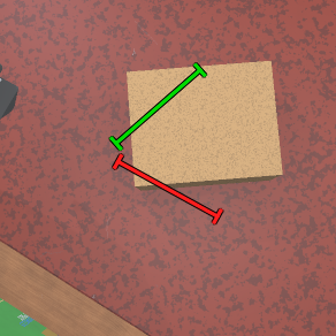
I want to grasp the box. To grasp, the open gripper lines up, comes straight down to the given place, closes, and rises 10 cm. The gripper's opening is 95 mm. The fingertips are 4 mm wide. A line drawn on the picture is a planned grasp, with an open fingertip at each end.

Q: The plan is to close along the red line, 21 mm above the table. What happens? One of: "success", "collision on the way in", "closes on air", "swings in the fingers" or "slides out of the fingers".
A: slides out of the fingers
